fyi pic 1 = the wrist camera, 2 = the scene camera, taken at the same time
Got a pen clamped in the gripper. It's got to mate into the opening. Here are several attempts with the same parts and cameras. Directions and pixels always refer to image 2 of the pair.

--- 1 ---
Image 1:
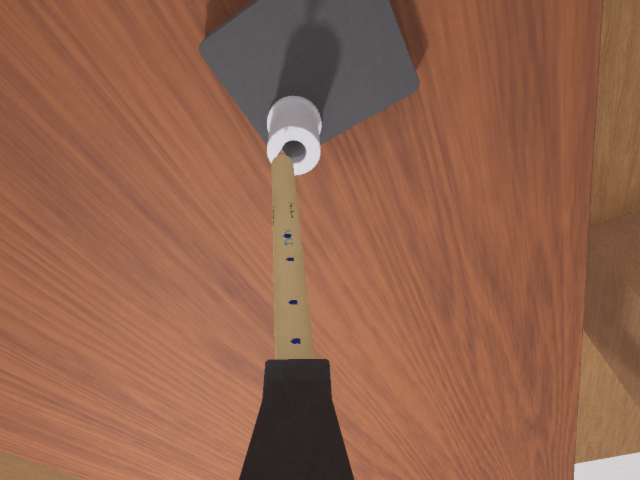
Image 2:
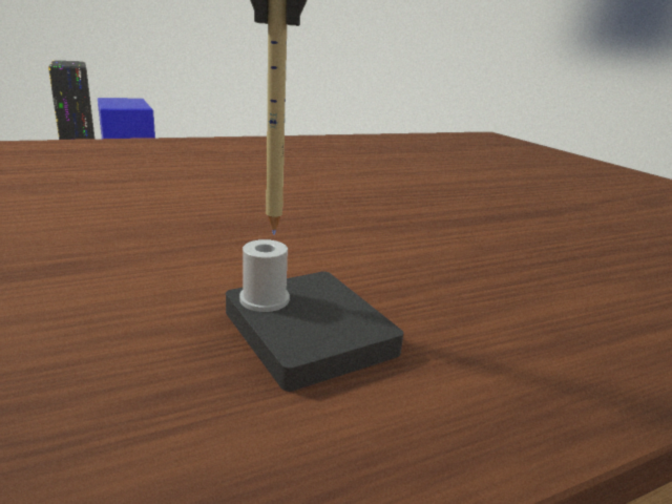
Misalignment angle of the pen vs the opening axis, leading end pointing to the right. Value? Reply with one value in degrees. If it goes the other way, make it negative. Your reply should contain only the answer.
0

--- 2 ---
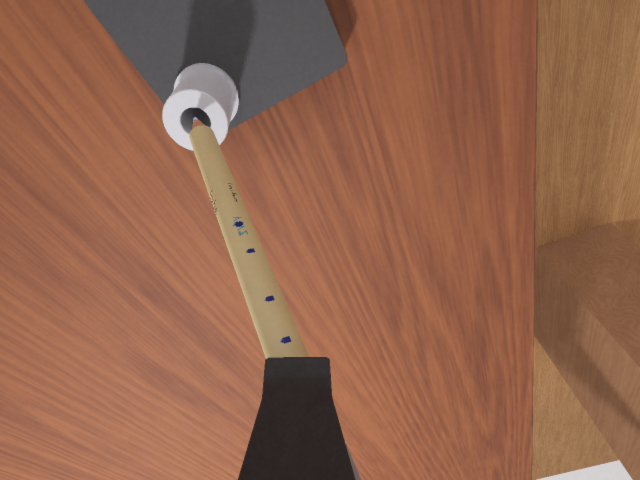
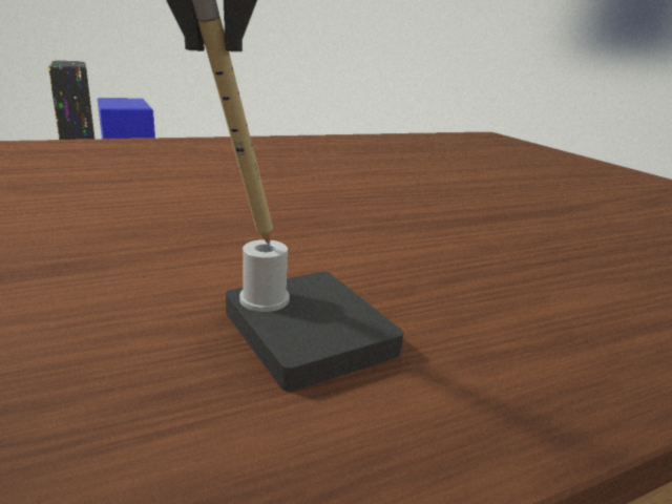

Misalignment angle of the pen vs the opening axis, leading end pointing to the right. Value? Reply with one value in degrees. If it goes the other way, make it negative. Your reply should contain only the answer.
12

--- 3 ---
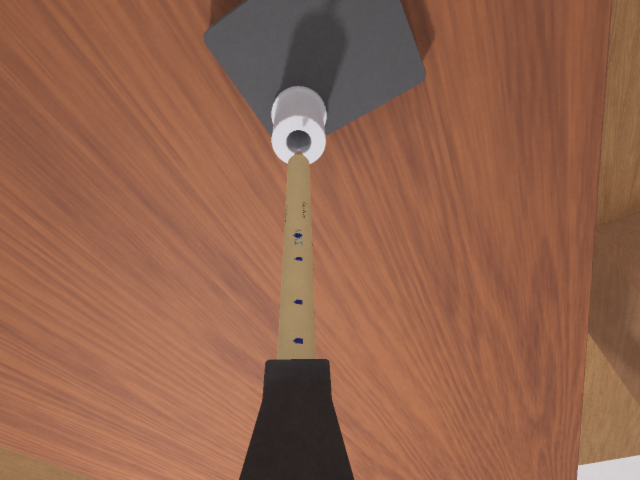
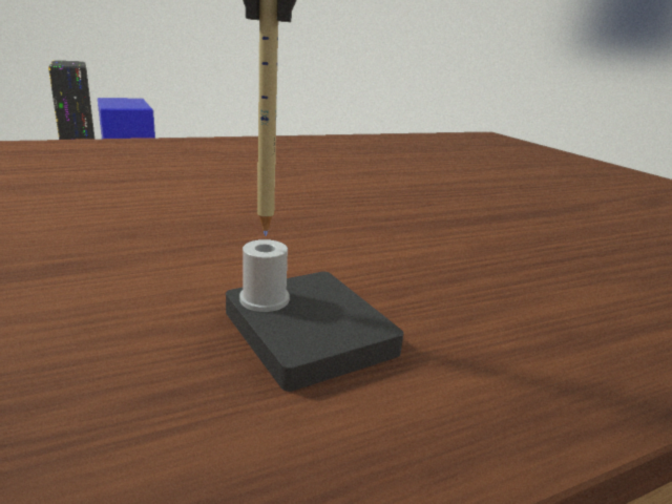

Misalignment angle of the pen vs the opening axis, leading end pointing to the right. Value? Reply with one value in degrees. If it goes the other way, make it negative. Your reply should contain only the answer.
0

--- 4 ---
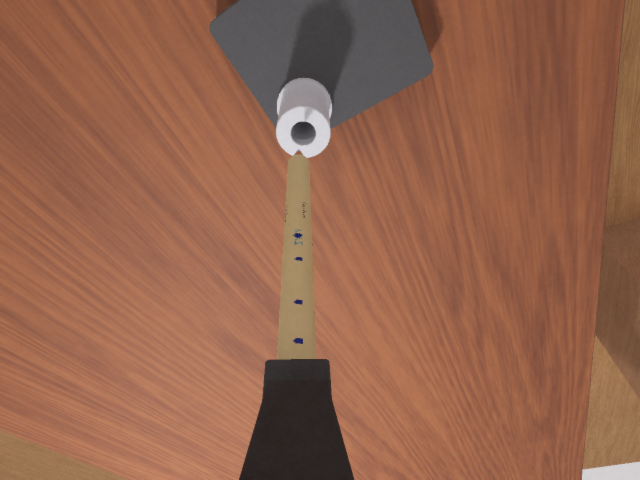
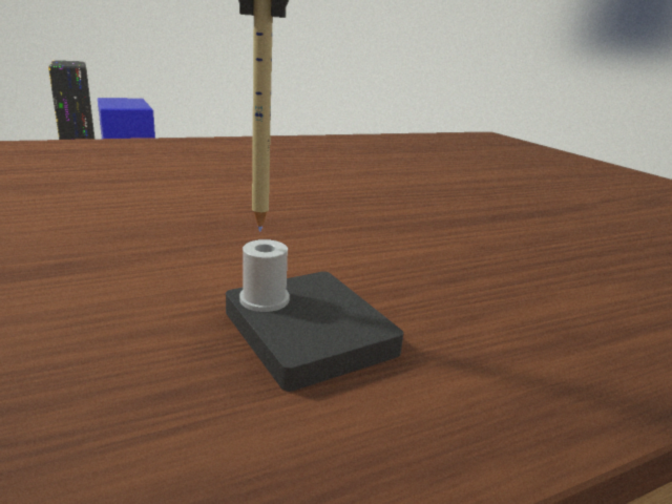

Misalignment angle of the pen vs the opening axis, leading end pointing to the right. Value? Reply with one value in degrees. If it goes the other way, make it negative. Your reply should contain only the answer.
0

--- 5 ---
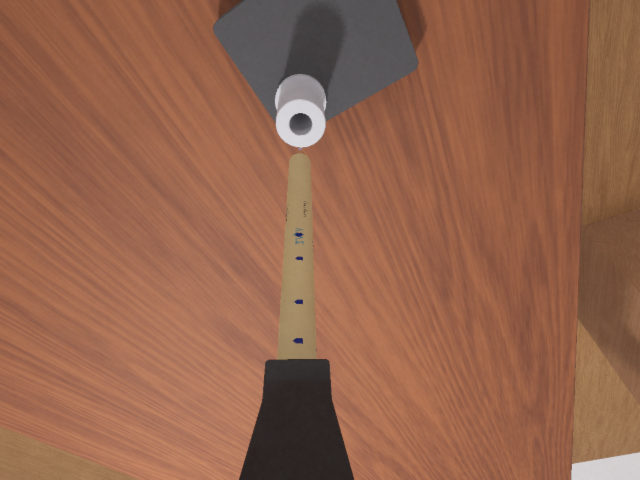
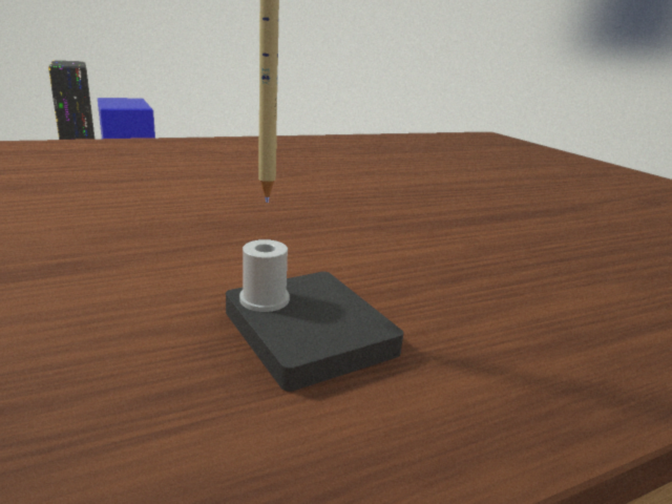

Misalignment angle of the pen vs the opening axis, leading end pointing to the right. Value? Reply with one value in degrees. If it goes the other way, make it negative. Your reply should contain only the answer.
0
